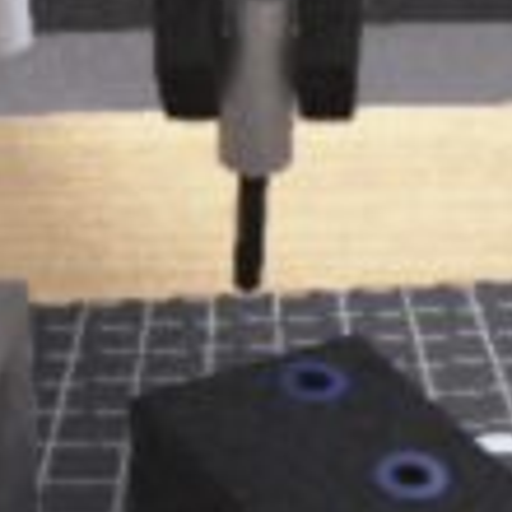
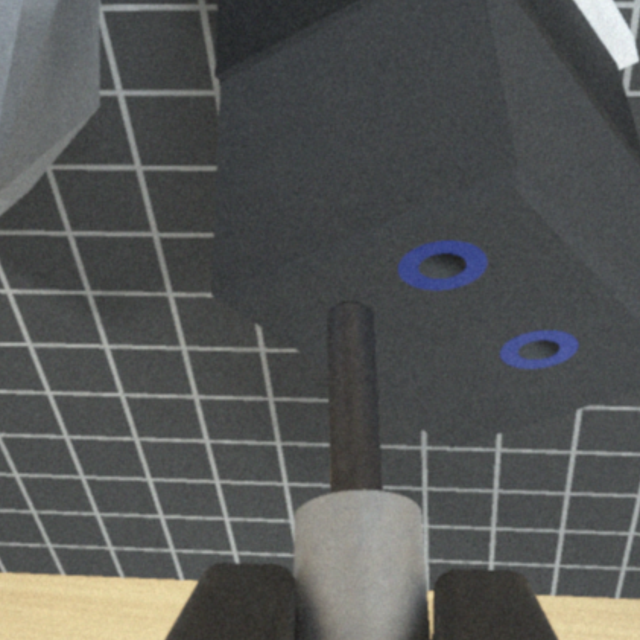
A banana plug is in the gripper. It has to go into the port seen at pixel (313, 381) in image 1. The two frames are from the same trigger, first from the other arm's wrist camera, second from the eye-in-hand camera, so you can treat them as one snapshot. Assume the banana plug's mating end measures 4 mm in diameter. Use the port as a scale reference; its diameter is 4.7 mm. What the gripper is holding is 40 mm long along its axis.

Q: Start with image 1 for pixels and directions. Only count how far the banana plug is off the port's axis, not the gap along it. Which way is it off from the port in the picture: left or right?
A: Left

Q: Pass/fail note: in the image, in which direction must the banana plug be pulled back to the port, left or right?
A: Right

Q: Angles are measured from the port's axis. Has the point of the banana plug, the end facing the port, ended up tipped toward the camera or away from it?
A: Toward the camera

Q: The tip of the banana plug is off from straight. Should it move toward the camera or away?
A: away

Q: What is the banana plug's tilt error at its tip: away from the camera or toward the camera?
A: The tip is off by 2° toward the camera.

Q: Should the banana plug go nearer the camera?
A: Yes
